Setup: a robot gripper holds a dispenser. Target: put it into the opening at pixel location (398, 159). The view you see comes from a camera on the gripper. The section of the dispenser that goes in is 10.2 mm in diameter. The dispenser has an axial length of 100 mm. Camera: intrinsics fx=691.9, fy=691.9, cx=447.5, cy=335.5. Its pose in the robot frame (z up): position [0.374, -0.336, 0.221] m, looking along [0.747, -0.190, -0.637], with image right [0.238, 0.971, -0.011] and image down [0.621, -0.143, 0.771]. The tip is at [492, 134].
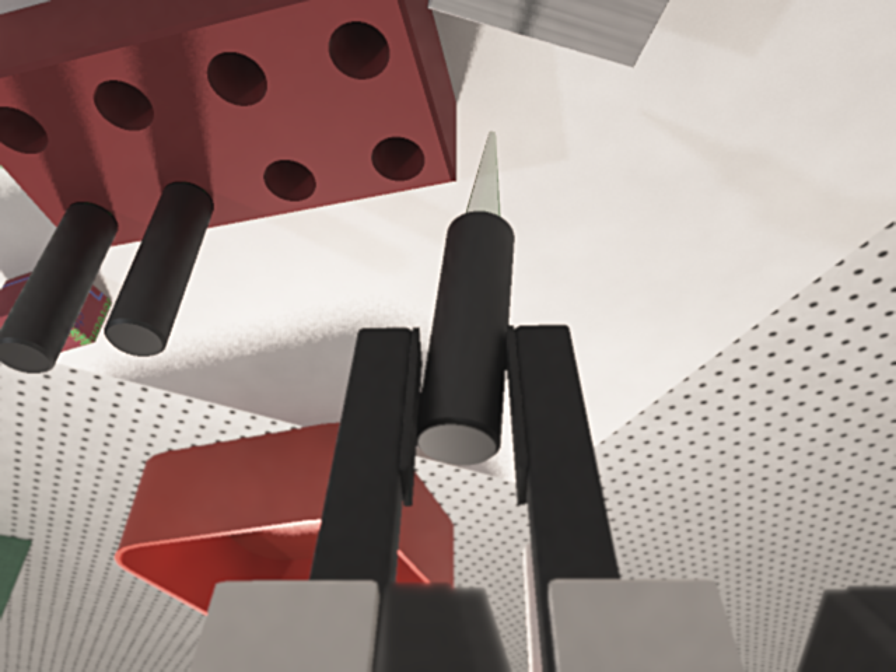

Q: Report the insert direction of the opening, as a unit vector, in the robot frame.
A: [0.00, 0.00, -1.00]

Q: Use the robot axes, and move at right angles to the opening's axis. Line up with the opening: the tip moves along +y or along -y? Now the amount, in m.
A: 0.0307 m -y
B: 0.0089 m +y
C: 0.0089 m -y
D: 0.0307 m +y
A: A

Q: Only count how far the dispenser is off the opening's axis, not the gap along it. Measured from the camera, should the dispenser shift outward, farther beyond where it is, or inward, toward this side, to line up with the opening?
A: Outward

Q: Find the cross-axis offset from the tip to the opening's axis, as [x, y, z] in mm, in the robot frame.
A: [9.3, -30.7, 0.0]

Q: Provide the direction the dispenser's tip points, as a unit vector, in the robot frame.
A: [0.02, 0.09, -1.00]

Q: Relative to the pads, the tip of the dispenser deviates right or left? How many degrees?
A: 6° right

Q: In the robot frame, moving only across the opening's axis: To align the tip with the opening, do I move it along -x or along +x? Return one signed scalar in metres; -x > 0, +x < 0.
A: -0.0093

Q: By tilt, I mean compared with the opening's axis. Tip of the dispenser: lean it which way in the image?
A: Left
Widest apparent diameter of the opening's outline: 54 px
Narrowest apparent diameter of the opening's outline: 44 px
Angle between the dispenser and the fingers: 14°
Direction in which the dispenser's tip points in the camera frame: [0.11, -0.77, 0.63]
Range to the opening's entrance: 21.9 cm
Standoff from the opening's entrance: 0.0105 m
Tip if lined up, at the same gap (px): [396, 181]
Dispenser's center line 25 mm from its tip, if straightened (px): [495, 191]
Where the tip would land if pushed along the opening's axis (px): [491, 112]
